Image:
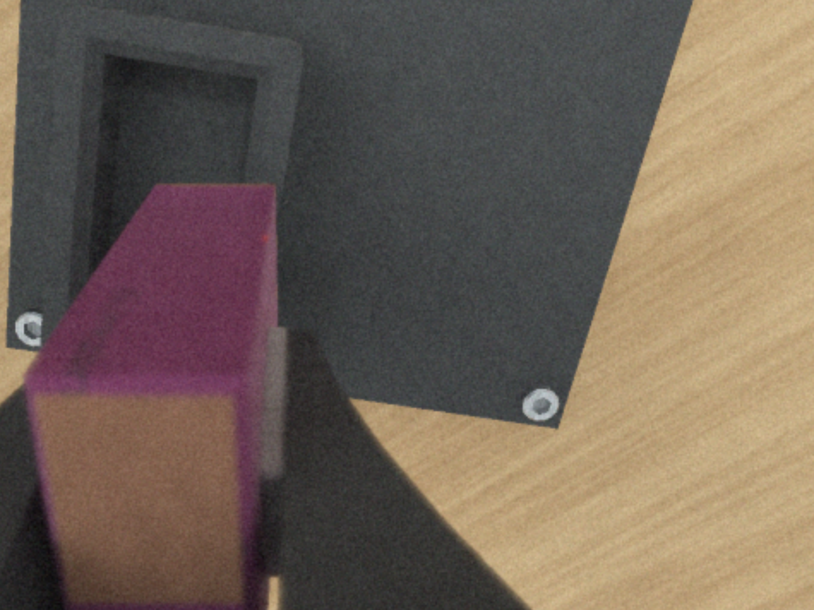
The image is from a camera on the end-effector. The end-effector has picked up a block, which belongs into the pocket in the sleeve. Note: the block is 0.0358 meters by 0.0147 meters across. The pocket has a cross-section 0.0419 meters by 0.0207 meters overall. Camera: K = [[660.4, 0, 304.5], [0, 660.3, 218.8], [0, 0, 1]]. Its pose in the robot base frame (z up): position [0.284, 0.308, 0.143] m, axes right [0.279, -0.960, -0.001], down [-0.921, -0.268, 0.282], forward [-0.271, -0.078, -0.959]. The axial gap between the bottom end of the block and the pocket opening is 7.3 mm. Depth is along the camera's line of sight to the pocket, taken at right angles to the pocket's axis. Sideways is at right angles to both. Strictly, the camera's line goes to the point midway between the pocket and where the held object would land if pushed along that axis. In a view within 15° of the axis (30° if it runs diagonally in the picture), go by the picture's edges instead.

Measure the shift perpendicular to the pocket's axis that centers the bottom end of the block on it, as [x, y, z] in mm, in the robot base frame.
[7.7, 11.6, 0.0]
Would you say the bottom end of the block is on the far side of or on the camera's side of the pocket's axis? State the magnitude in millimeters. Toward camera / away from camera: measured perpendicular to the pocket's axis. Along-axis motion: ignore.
5.5 mm to the far side
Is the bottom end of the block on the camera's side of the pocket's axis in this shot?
No
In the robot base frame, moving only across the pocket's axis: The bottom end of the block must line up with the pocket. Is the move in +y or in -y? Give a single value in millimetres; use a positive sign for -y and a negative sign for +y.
-11.6
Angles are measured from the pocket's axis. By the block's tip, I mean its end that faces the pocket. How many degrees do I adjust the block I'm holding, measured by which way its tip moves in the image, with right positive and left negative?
2°
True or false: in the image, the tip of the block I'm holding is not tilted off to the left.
False
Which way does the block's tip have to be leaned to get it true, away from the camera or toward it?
Away
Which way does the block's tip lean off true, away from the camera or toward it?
Toward
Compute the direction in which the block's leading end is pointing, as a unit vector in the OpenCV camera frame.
[0.00, -0.36, 0.93]
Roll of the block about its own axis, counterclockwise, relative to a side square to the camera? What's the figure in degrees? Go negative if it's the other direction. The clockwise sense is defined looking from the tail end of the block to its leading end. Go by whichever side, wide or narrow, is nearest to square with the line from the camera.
15
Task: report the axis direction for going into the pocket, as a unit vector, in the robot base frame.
[0.00, 0.00, -1.00]
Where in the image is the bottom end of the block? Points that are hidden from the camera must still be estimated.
[223, 309]
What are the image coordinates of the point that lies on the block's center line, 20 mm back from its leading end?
[200, 400]
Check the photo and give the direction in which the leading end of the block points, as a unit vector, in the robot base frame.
[0.08, 0.02, -1.00]
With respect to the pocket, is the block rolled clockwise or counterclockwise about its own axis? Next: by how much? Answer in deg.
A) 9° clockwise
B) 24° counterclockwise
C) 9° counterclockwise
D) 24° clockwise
C
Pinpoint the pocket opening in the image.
[162, 218]
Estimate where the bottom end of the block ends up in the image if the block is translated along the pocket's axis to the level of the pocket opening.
[229, 288]
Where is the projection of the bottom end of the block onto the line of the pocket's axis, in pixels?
[150, 234]
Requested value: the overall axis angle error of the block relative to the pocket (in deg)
4
